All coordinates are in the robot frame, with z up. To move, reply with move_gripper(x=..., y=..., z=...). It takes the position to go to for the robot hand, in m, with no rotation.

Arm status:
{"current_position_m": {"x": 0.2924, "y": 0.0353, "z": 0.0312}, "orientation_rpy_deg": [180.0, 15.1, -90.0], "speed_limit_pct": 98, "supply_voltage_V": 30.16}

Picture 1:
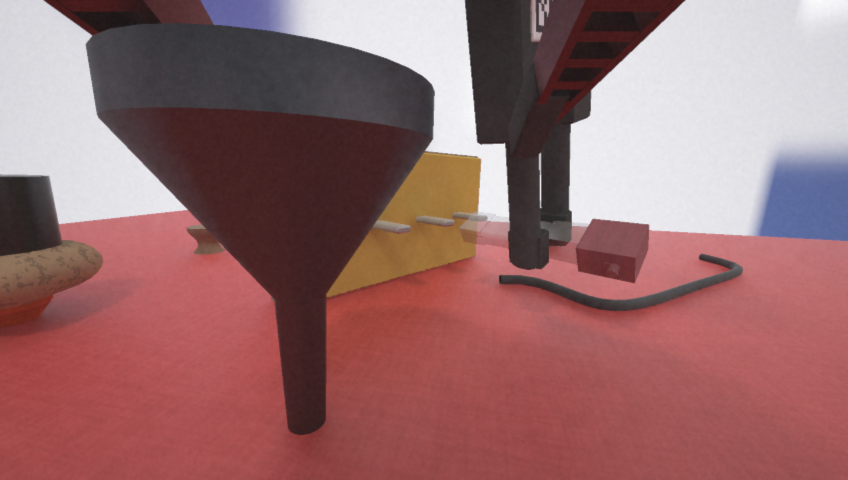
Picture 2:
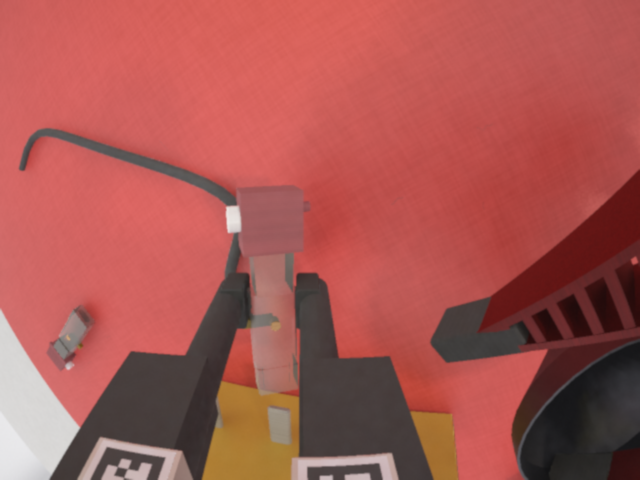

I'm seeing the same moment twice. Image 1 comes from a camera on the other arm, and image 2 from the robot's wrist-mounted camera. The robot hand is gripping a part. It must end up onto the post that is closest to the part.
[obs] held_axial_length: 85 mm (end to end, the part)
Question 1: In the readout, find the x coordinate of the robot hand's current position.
0.2924
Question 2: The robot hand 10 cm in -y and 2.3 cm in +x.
move_gripper(x=0.3154, y=-0.0647, z=0.0312)
